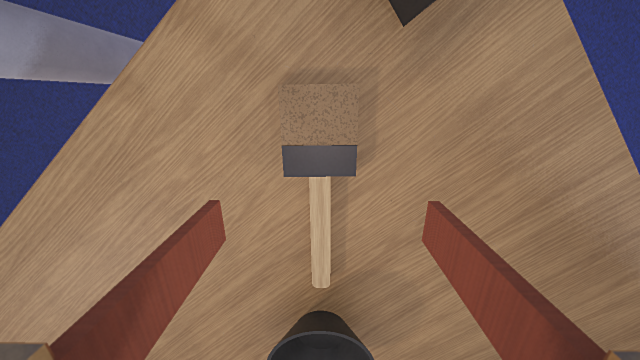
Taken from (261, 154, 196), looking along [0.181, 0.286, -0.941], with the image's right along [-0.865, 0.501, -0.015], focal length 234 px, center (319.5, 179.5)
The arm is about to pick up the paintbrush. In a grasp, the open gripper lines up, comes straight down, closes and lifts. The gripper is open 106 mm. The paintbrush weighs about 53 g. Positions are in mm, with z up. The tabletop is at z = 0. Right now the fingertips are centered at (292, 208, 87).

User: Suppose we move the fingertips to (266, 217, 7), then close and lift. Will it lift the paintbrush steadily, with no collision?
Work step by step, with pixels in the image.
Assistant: Open fingertips: (292, 168) and (418, 168)
Their height above the table: 7 mm
Way in: a finger hits the paintbrush at (290, 156).
Answer: No

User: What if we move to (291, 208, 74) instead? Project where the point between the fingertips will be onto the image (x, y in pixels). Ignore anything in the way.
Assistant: (324, 208)

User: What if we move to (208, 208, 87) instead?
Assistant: (479, 142)
